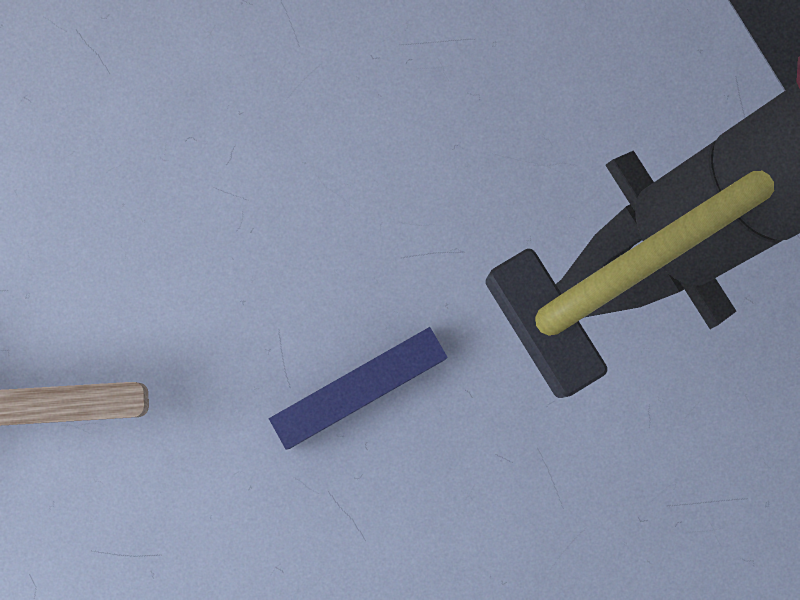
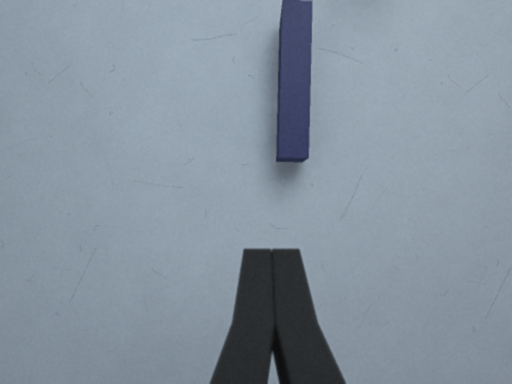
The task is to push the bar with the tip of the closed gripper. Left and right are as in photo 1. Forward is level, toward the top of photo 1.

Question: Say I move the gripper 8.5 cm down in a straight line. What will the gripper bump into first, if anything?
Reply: Nothing
